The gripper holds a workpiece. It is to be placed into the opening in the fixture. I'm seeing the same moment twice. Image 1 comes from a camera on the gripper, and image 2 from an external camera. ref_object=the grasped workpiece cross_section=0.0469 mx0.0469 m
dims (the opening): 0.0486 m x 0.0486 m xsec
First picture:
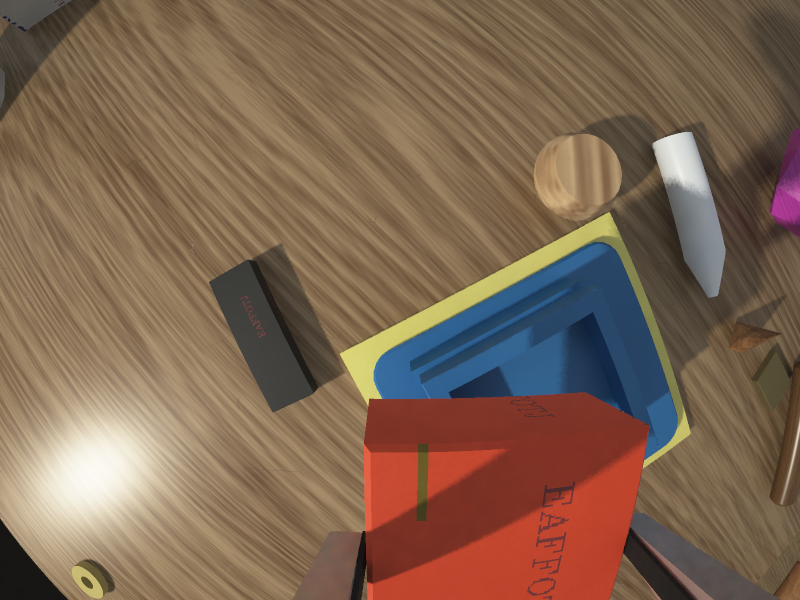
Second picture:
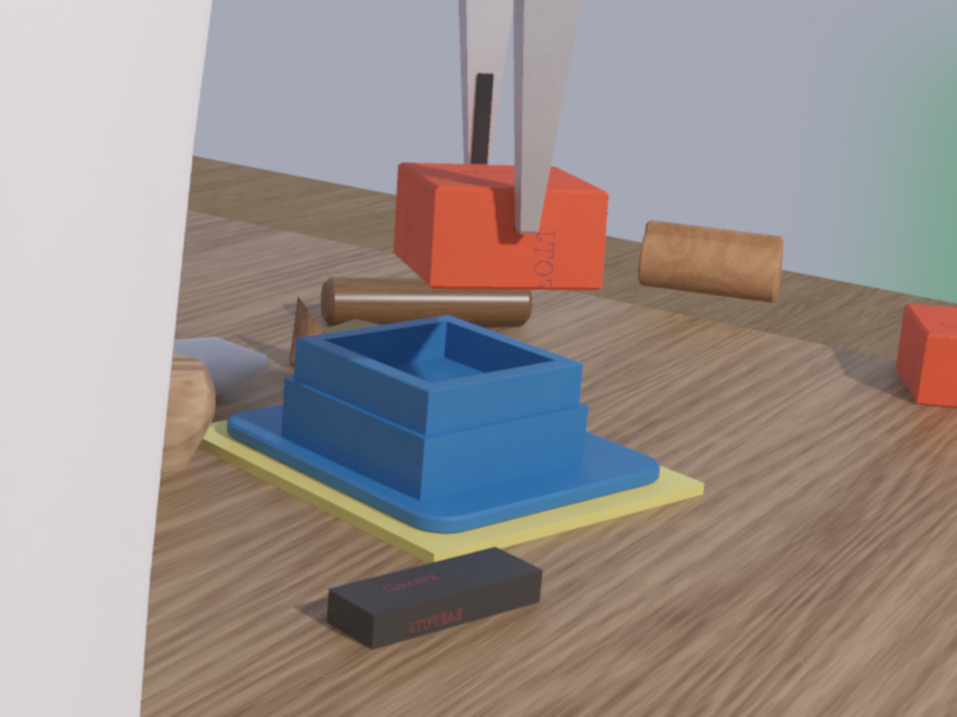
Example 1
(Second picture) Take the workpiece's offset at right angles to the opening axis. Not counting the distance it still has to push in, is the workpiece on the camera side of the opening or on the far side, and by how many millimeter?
On the camera side, 26 mm.
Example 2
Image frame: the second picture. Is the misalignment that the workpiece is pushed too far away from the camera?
No
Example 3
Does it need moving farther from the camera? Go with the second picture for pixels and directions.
Yes.
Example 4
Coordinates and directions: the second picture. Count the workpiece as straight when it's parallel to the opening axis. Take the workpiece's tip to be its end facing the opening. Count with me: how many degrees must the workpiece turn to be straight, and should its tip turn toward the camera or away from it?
2 degrees, away from the camera.
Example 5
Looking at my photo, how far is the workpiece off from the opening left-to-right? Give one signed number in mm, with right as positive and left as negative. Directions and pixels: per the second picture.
+14 mm
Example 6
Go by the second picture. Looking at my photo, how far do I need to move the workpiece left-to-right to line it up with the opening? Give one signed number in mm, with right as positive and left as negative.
-14 mm
